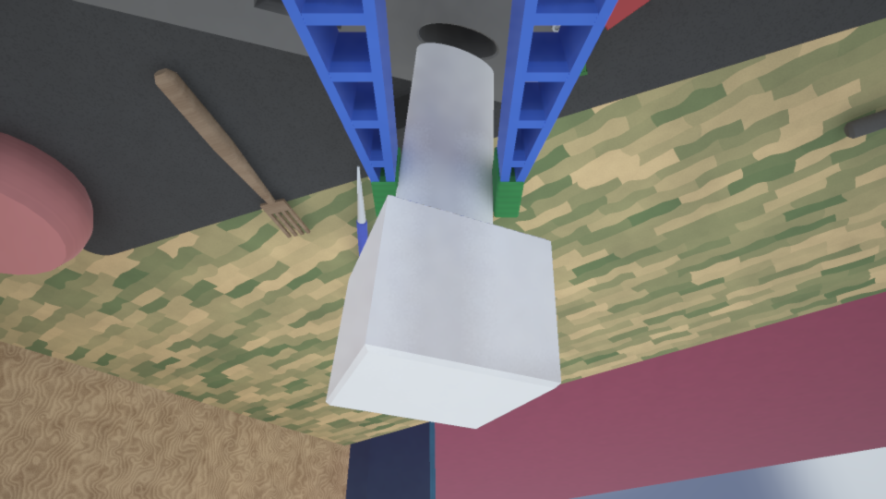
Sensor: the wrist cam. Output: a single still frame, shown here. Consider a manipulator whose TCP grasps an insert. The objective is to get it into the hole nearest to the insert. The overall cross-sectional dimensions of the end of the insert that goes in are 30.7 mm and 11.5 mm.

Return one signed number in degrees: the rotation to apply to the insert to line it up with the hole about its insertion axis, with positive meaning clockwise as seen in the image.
-5.0
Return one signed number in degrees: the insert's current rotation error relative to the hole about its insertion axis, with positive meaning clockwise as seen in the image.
5.0
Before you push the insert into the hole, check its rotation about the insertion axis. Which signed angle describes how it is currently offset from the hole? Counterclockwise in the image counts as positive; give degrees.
-5.0°
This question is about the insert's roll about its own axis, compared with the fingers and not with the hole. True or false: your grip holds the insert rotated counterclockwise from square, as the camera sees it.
False
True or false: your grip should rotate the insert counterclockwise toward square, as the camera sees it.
True
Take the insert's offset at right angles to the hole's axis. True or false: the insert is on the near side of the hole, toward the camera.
False
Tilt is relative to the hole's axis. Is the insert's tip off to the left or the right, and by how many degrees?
The right, 5.0°
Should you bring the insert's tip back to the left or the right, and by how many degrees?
The left, 5.0°
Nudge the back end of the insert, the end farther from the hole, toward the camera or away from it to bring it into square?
Toward the camera
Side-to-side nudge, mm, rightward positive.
1 mm
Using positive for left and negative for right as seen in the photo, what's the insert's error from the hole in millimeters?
+1 mm
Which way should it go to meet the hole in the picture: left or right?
Right
